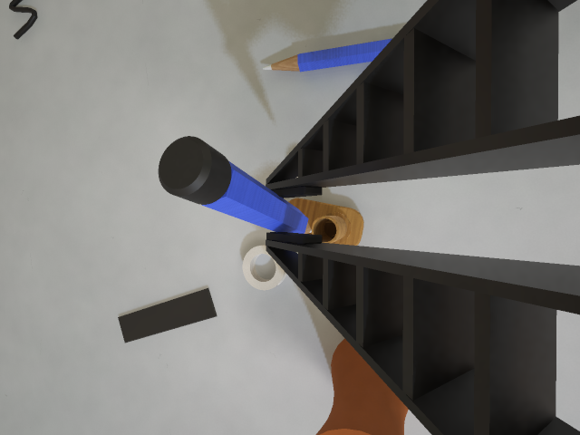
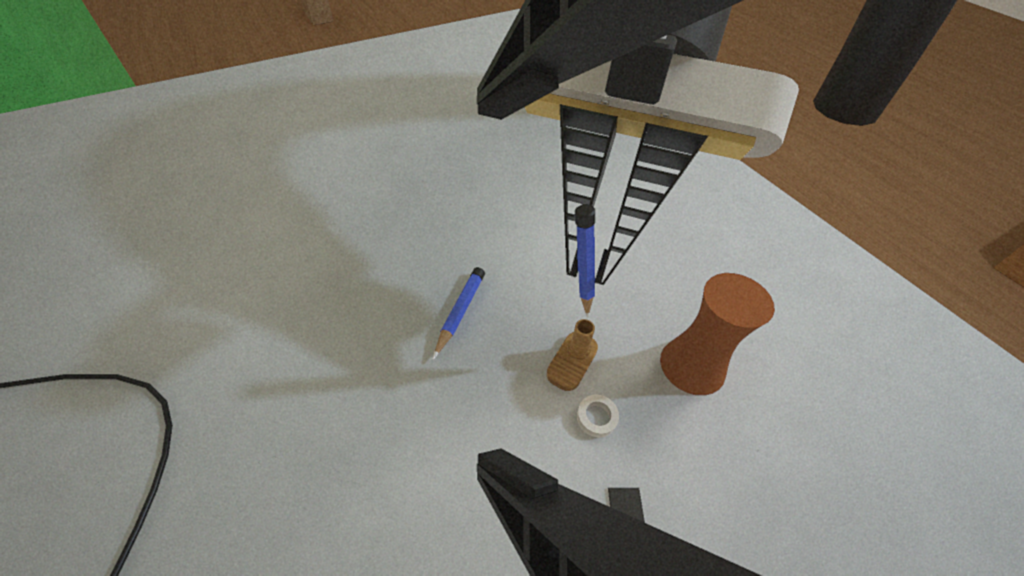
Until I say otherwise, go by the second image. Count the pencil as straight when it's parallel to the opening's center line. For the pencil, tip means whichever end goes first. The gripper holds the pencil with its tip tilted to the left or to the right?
The tip is tilted to the right.

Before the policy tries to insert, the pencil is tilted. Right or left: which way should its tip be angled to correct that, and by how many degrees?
Left, 10.1 degrees

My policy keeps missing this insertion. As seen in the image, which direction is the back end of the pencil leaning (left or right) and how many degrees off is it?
Left, 10.1 degrees

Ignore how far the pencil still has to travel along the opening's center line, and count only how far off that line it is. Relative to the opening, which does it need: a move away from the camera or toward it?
away

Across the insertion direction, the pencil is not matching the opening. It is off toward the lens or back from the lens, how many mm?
Toward the lens, 3 mm.
